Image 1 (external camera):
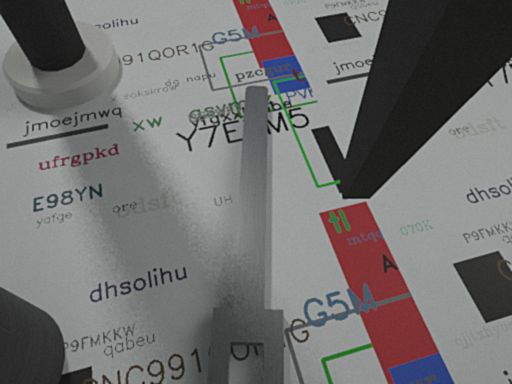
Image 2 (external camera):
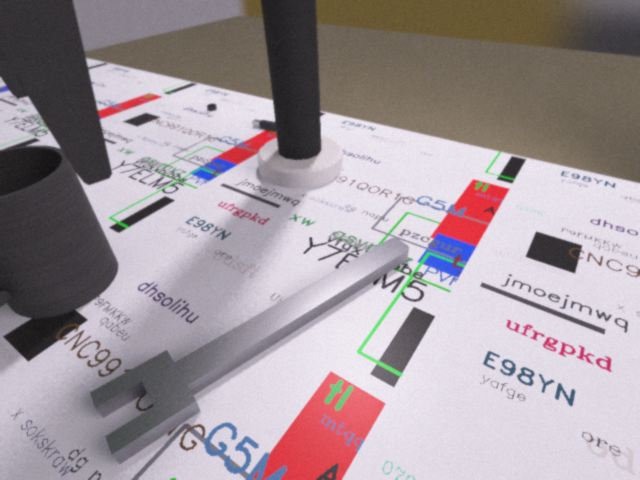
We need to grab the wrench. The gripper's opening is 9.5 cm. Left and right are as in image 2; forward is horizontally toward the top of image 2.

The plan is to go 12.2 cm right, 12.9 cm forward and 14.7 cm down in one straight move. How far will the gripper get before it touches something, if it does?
About 21.6 cm
